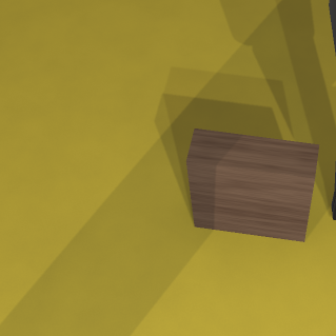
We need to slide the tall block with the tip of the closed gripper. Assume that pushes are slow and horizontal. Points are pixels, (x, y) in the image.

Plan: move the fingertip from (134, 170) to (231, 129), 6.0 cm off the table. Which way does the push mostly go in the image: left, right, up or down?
right

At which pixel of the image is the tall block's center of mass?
(252, 188)

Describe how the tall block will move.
It slides, and turns clockwise by about 25° (seen from above).
